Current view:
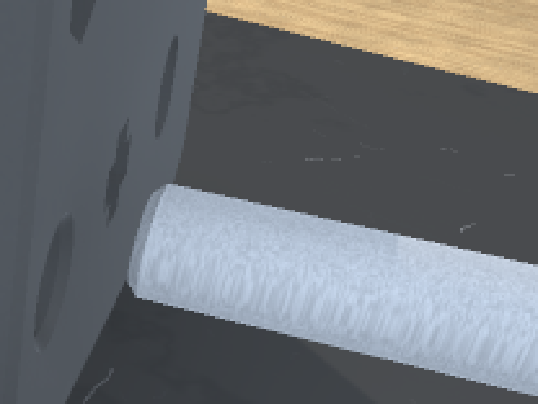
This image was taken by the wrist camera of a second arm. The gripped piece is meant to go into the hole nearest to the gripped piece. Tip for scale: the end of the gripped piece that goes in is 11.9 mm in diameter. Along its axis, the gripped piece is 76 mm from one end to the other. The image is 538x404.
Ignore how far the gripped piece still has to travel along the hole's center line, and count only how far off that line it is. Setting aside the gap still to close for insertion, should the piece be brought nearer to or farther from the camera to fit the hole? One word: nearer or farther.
nearer

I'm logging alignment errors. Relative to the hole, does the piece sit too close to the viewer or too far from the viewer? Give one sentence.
It sits too far from the viewer.
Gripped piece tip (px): (140, 238)
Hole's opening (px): (54, 283)
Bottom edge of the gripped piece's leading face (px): (128, 282)
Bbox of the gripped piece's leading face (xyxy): [127, 193, 154, 282]
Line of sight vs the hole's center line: 79.4°
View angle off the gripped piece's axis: 84.0°
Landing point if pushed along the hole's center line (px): (78, 227)
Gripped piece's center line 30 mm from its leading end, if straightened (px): (447, 291)
